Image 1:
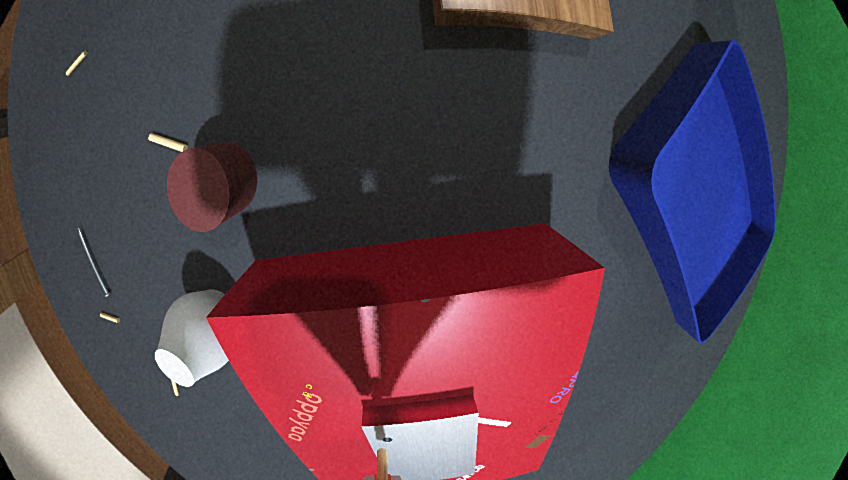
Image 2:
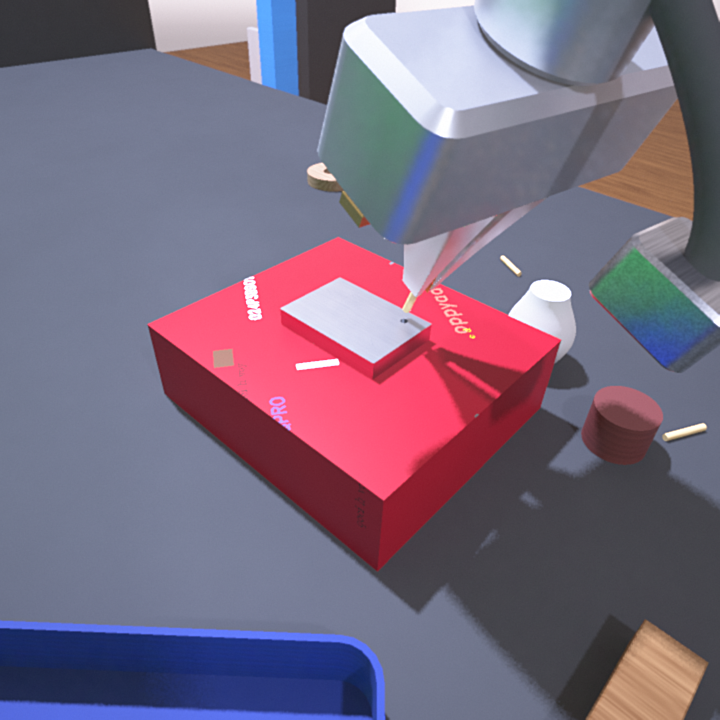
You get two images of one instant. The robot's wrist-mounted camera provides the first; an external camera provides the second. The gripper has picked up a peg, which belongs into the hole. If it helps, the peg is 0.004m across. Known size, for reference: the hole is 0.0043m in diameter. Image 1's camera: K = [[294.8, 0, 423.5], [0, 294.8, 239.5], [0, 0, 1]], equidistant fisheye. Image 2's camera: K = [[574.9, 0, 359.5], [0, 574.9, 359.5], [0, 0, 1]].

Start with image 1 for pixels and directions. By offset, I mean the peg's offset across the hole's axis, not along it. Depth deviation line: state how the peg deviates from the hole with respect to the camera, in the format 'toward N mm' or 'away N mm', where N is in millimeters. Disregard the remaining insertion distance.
away 1.7 mm

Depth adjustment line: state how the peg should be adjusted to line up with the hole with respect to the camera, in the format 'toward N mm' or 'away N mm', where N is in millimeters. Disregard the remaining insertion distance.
toward 1.7 mm

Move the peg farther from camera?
No

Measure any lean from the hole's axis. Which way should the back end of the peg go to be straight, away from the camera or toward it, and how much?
Away from the camera, 22.5 degrees.

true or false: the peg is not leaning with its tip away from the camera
false

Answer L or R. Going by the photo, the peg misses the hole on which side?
L

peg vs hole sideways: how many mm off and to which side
2.3 mm, left

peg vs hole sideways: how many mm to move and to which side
2.3 mm, right
